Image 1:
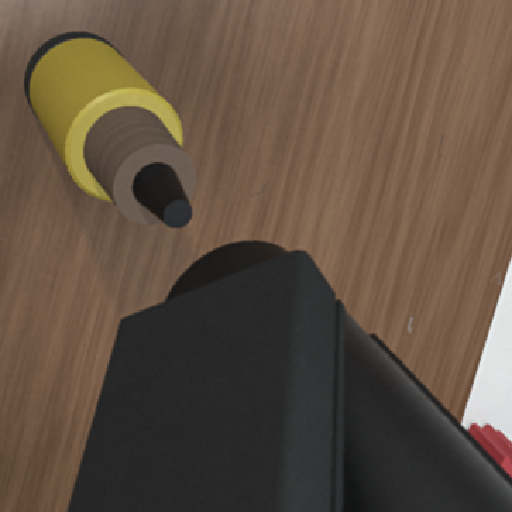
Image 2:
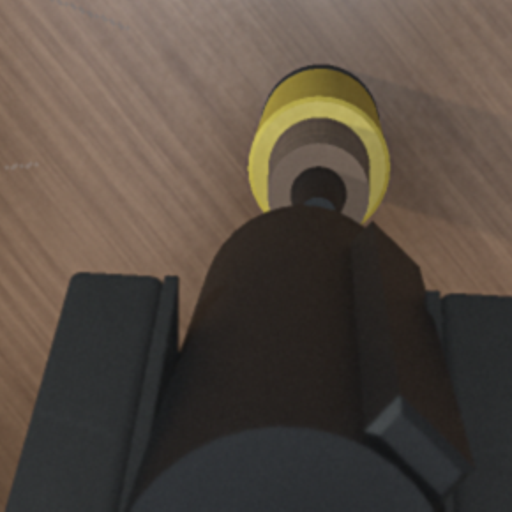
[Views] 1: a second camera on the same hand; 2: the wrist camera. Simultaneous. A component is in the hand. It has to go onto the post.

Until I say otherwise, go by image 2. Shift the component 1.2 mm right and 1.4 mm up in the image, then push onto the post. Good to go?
Yes. It's already straight, so go ahead.
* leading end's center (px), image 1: (237, 315)
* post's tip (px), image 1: (178, 214)
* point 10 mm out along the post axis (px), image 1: (201, 245)
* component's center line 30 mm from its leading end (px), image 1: (362, 487)
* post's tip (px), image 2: (317, 215)
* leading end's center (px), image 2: (301, 304)
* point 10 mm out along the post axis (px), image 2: (317, 237)
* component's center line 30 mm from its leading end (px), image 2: (292, 443)
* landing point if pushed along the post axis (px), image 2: (306, 229)
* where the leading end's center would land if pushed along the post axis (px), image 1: (164, 215)
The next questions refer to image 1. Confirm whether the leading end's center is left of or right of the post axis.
left
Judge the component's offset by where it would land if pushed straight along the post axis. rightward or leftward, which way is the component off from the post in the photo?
leftward
